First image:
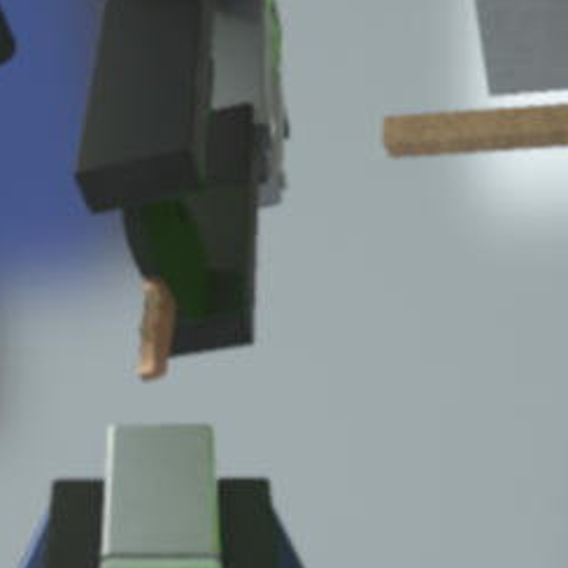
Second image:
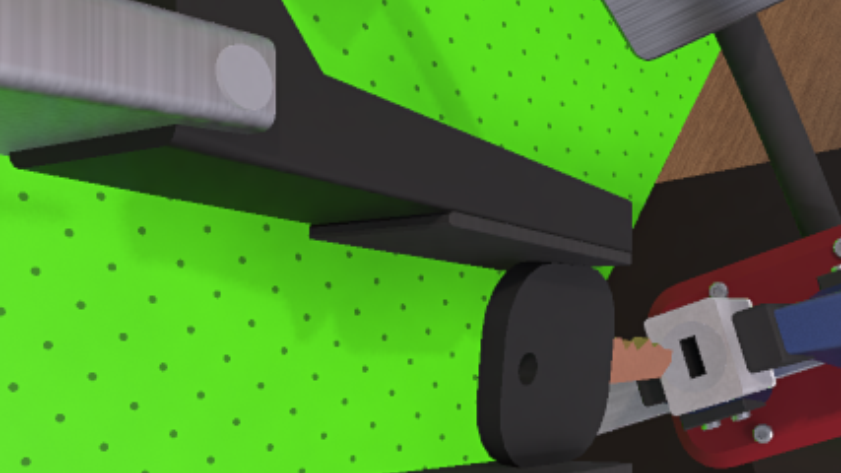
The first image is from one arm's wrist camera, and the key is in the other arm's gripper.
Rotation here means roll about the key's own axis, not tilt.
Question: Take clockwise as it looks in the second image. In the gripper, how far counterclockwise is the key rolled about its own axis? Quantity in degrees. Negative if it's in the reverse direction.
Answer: -8
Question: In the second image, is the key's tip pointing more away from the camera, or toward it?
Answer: Away
